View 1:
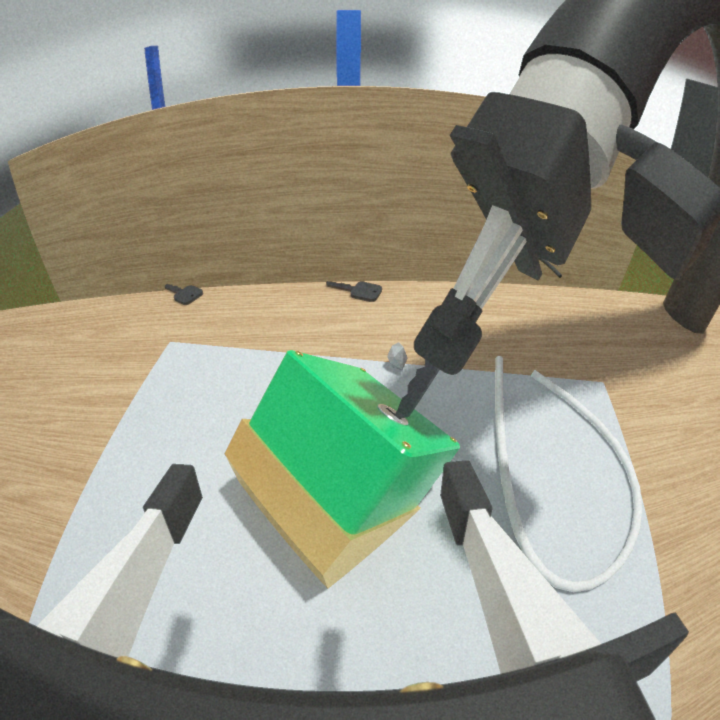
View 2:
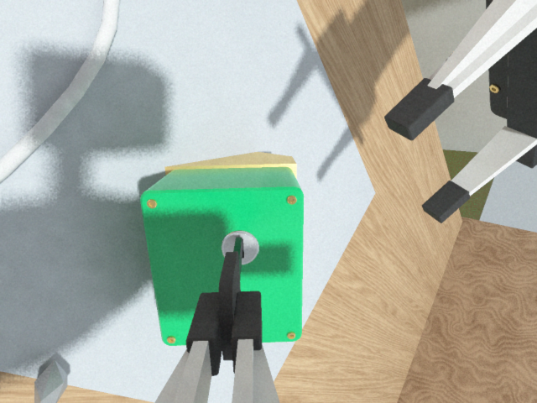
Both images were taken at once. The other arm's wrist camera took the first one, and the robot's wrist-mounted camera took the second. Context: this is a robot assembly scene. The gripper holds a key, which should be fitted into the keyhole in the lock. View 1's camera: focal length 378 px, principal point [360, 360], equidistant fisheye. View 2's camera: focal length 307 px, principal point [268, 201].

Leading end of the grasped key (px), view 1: [397, 416]
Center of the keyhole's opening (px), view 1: [393, 413]
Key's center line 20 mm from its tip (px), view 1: [420, 381]
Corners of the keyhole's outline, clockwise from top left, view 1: [384, 407], [388, 408], [402, 419], [399, 419]
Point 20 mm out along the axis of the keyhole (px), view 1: [416, 378]
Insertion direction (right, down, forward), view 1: [-0.51, 0.84, 0.17]
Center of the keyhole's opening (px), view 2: [240, 248]
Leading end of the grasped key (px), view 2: [239, 243]
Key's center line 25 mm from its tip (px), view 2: [235, 272]
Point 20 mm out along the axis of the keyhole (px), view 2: [236, 271]
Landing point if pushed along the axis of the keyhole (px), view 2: [239, 243]
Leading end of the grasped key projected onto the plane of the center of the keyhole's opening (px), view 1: [397, 416]
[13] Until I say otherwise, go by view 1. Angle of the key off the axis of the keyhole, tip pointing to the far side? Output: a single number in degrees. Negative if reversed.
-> 0
